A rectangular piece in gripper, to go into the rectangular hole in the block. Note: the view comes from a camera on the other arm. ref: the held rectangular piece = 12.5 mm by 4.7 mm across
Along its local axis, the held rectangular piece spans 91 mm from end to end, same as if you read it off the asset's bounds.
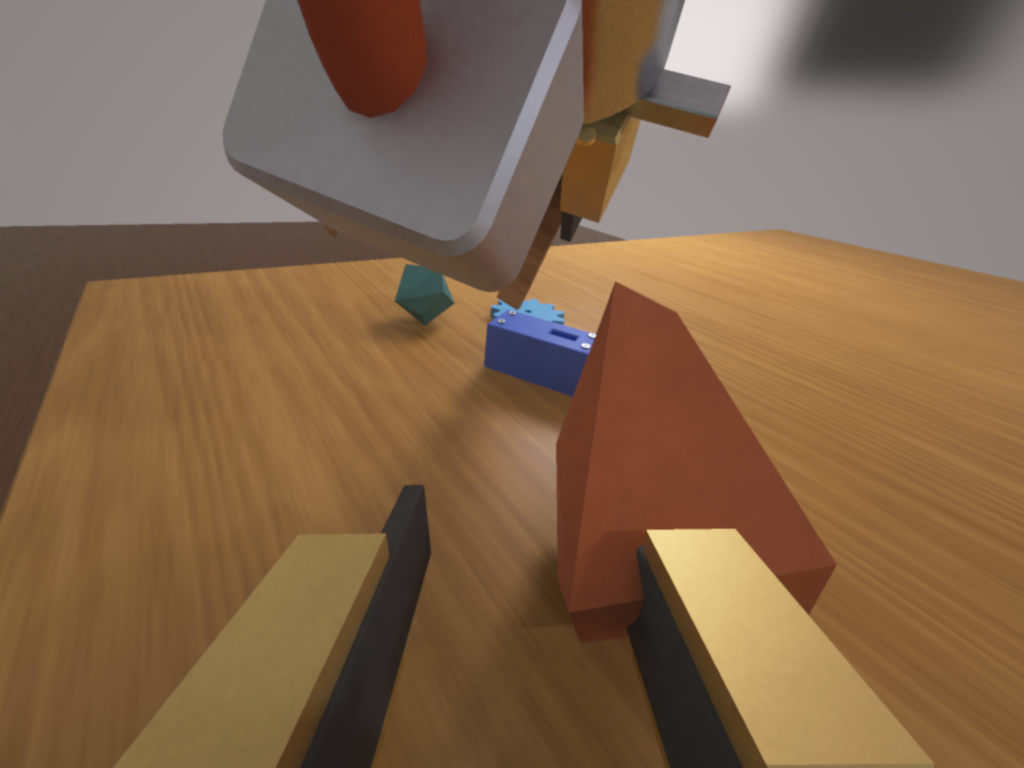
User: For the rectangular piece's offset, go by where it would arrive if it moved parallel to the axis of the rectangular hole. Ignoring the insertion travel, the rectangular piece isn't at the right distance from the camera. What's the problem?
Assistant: It's too far from the camera.

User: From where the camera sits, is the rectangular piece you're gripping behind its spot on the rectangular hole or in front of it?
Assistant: Behind

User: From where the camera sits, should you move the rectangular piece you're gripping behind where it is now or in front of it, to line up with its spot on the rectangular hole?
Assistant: In front

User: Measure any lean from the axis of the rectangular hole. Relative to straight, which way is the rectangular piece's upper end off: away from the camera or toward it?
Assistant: Its upper end is off toward the camera.

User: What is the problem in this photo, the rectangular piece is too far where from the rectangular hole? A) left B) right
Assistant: A

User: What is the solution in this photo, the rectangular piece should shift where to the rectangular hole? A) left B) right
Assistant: B

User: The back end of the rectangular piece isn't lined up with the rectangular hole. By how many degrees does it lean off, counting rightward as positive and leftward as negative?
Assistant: +17°
